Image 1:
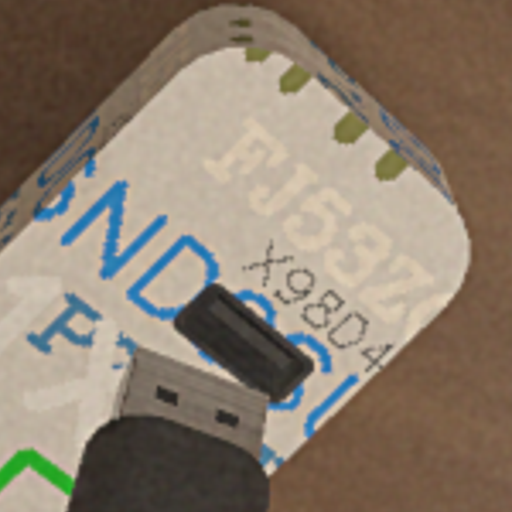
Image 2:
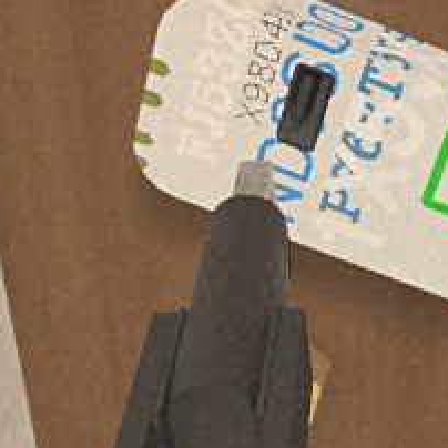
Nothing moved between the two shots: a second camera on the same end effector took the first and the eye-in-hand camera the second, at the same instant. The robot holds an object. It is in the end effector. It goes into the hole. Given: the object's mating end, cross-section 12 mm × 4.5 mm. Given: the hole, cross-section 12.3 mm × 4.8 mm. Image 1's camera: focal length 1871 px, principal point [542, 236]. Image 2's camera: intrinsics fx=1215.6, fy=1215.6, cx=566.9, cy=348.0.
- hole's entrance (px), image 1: [244, 344]
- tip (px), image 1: [194, 389]
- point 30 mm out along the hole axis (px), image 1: [261, 504]
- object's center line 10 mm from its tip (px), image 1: [180, 458]
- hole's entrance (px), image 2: [305, 108]
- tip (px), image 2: [260, 197]
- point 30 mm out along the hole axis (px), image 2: [250, 190]
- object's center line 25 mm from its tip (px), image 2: [242, 295]
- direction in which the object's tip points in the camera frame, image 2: [-0.11, -0.60, 0.80]
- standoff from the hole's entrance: 18.4 mm
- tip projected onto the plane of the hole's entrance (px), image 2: [293, 147]
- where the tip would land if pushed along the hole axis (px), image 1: [190, 300]
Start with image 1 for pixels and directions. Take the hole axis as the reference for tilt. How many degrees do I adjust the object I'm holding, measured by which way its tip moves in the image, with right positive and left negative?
-8°
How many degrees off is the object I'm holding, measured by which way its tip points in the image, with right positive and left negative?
8°
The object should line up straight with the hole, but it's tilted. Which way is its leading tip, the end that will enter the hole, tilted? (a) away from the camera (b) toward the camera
b
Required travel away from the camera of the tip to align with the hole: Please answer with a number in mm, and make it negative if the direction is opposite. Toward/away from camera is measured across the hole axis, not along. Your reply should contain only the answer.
5.1
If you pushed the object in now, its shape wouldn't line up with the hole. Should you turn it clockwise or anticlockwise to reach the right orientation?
Turn it clockwise.
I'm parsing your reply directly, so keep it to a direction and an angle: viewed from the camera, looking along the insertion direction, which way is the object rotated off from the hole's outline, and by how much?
counterclockwise 20°
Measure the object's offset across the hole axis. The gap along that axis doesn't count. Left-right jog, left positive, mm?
-4.7 mm
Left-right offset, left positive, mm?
4.7 mm
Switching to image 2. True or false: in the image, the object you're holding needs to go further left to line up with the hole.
False
